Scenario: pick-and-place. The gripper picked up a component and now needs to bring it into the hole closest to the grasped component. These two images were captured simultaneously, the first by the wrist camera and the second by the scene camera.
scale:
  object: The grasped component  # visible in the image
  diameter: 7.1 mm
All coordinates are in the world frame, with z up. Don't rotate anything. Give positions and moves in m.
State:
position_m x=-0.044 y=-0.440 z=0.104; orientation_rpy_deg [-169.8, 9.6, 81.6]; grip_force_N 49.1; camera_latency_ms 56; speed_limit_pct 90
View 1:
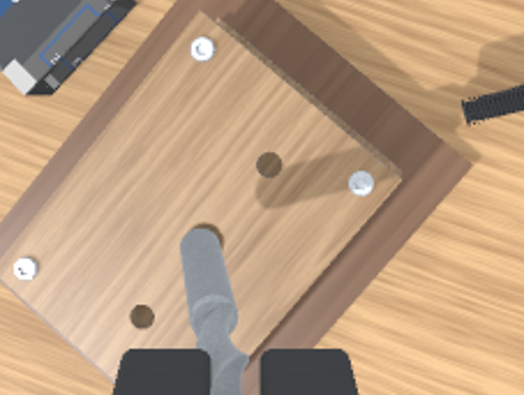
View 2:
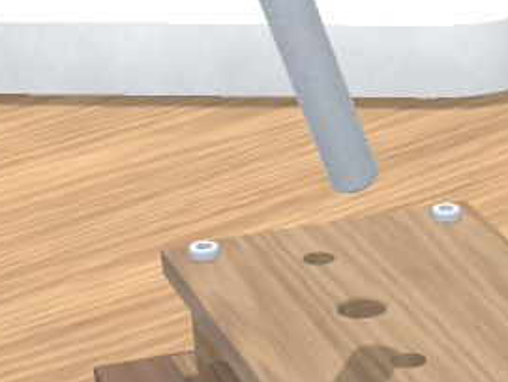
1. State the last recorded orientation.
[-169.8, 9.6, 81.6]
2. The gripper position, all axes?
x=-0.044 y=-0.440 z=0.104
